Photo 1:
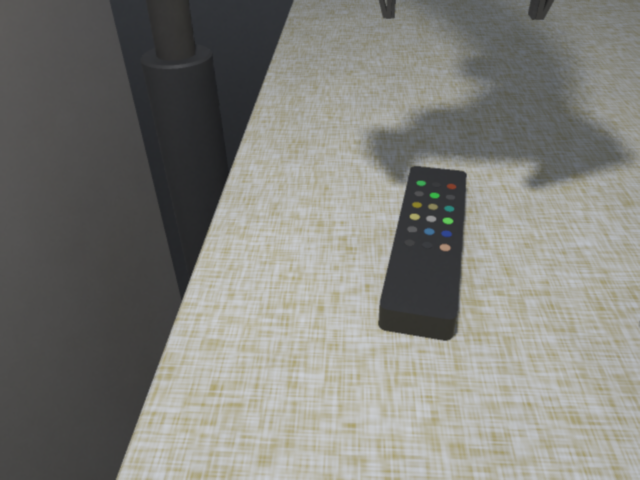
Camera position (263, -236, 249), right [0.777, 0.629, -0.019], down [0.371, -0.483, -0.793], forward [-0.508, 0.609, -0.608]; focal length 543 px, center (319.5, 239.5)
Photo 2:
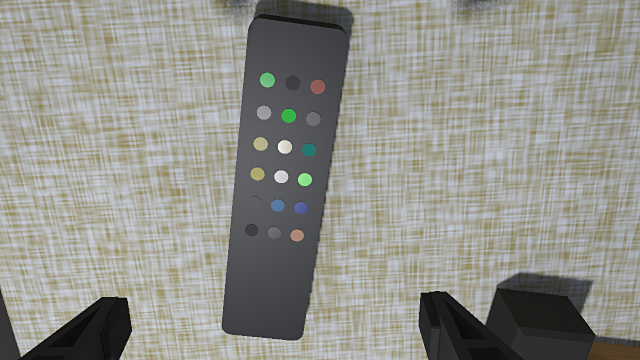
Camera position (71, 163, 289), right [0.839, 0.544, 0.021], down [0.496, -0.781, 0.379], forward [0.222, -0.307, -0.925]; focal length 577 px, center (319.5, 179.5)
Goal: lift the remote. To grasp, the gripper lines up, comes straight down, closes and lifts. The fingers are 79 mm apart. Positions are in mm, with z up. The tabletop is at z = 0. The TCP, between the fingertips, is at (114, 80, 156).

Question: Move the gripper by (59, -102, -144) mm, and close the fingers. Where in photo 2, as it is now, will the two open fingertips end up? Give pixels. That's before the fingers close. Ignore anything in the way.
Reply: (214, 337) and (350, 334)

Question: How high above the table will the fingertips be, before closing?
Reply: 12 mm

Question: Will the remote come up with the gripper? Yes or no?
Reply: No

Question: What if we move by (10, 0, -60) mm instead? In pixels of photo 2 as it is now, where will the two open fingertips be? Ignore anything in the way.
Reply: (201, 231) and (412, 228)

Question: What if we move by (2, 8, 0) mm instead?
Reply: (152, 296) and (444, 291)

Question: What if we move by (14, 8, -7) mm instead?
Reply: (193, 300) and (468, 295)

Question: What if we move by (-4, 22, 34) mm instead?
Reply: (113, 324) and (495, 317)

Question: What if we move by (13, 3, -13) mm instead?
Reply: (187, 300) and (452, 295)

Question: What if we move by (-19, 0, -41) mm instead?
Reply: (113, 214) and (351, 211)

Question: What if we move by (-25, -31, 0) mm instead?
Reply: (0, 353) and (283, 348)

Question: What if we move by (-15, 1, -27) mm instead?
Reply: (112, 238) and (366, 234)
